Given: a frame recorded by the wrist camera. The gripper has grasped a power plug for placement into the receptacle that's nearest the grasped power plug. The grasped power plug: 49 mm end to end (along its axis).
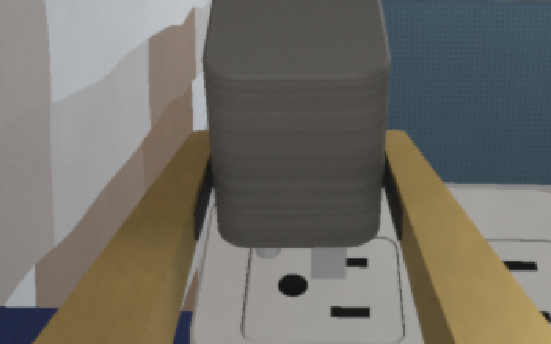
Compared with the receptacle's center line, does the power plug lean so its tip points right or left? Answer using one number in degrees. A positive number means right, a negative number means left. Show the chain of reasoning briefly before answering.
Tip at [299, 251]
30 mm back along its center line: [297, 122]
If it were straight, that would be at [299, 122]
The difference has a component of 1.5 px left
At about 6.03 px/mm, that's 1.5 / 6.03 = 0.2 mm
Its tail end leans asin(0.2 / 30) = 0° that way
=> 0

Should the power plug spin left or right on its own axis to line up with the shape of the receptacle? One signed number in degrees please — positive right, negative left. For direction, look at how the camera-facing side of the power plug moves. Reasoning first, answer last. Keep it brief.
Across its tip, its midline runs from [255, 251] to [343, 251]
Matched to the receptacle, that would run from [255, 250] to [343, 252]
So it's rolled about 2° right
=> -2
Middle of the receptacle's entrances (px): [323, 285]
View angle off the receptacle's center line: 42°
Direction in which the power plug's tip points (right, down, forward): [0.01, 0.82, 0.58]
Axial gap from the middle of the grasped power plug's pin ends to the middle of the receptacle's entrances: 9.3 mm
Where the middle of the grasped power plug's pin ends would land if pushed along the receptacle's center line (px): [299, 285]
